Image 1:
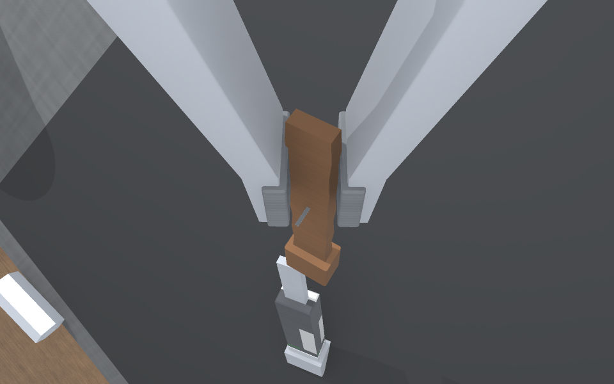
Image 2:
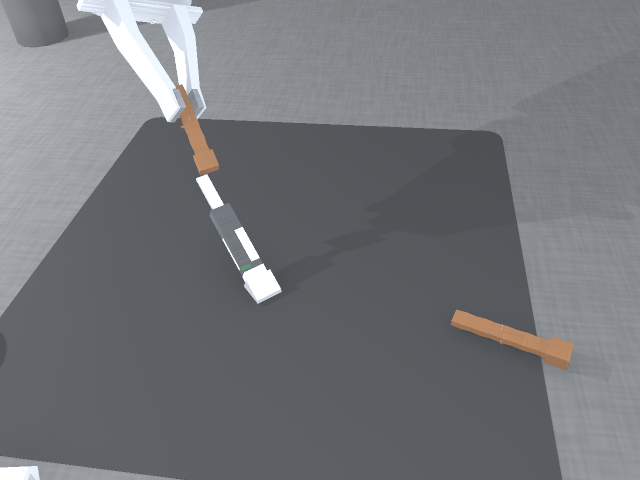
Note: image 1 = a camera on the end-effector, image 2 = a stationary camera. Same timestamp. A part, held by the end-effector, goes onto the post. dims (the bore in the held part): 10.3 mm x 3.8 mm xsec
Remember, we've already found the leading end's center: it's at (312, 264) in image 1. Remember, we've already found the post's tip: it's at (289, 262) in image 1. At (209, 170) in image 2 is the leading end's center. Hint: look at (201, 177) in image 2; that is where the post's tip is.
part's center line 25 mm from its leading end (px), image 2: (199, 144)
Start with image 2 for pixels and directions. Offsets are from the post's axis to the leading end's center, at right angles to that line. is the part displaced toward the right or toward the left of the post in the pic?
toward the right
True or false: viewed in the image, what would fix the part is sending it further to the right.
False
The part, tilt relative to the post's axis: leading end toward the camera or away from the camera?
away
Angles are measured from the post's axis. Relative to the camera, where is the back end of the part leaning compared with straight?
Toward the camera
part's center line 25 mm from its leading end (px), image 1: (312, 235)
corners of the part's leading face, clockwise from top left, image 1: (300, 242), (339, 263), (325, 287), (285, 264)
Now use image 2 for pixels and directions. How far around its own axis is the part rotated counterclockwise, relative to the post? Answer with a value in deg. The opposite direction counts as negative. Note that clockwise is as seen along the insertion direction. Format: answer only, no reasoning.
-8
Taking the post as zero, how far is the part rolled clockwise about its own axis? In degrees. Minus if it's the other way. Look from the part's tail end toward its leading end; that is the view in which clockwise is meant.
8
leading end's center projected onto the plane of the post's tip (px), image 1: (313, 268)
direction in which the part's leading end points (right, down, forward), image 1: [0.01, 0.51, 0.86]
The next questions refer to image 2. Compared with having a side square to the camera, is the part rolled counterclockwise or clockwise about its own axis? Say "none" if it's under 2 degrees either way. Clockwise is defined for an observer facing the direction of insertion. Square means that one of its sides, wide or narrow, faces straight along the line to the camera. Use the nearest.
counterclockwise
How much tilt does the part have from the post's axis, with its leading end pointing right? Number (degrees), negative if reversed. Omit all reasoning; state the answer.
-7
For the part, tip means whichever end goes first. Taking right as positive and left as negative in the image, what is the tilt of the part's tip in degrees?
-7°
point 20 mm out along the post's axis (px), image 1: (283, 236)
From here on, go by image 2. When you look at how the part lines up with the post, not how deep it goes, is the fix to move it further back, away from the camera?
No
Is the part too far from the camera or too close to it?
Too far from the camera, by 3.7 mm.
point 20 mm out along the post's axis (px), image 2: (190, 157)
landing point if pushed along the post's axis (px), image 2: (211, 173)
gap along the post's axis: 3.6 mm
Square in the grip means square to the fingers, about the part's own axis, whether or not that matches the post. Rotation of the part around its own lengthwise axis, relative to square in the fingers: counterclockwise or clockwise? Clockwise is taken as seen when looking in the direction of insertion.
clockwise
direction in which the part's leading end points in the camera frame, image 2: [0.39, 0.90, -0.17]
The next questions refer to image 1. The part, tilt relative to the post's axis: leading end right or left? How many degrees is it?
3 degrees left
